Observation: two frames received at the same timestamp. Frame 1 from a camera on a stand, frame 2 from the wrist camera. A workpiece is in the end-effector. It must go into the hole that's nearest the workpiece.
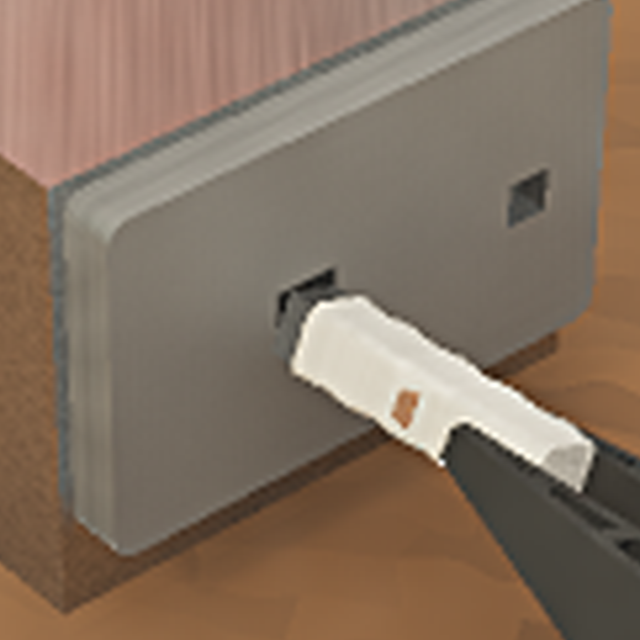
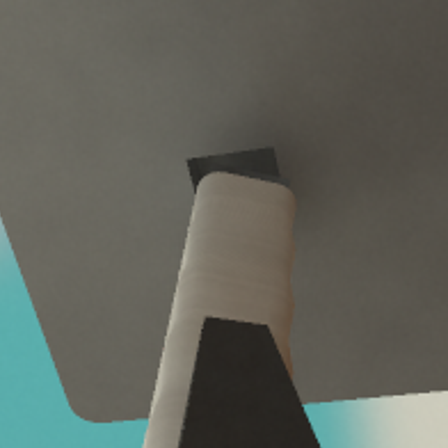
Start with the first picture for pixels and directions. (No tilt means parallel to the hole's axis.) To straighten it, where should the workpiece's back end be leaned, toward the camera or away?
It should be leaned toward the camera.
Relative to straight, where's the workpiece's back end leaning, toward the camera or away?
It's leaning away from the camera.
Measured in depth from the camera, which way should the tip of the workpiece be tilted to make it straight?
Away from the camera
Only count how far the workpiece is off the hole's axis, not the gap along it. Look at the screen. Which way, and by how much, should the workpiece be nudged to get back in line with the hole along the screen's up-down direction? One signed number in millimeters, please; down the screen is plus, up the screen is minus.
-1.3 mm
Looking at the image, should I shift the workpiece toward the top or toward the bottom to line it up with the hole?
Shift it toward the top of the image.
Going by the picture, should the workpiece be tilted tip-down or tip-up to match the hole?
tip-up
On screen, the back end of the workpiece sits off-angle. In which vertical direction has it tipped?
Up
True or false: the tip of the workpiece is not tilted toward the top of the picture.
True
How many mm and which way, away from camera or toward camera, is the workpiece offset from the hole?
0.8 mm toward the camera.
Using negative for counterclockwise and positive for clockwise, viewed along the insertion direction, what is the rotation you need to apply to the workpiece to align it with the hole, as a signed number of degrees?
-22°
